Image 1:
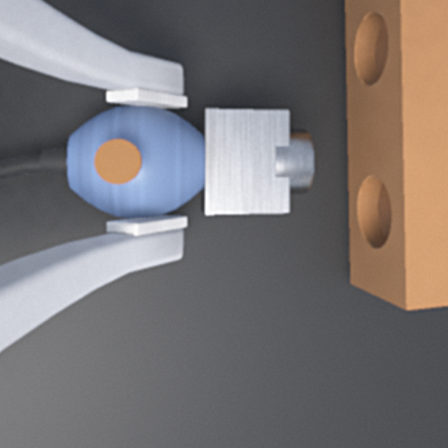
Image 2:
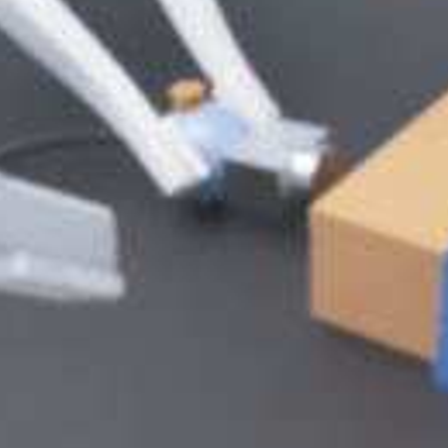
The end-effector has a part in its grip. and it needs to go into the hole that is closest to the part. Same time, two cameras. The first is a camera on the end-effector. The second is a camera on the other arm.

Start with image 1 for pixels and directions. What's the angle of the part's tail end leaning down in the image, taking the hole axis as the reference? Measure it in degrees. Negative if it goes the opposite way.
-1.5
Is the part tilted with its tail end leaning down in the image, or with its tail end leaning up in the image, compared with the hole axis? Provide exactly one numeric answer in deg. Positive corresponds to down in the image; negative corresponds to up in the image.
-1.5
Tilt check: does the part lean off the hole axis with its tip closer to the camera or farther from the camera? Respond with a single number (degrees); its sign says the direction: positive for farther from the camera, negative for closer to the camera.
-5.8
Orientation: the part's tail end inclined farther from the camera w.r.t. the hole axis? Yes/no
yes
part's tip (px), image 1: [305, 161]
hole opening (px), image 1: [373, 211]
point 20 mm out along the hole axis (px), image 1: [297, 215]
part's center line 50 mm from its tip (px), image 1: [85, 161]
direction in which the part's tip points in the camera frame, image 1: [0.98, 0.00, 0.21]
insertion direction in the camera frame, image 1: [0.95, -0.02, 0.31]
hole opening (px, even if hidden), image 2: [359, 222]
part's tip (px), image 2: [326, 178]
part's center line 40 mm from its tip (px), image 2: [204, 150]
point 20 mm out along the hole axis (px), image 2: [290, 199]
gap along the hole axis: 17.7 mm
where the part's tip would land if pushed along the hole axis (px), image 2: [386, 198]
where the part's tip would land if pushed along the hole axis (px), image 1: [372, 160]
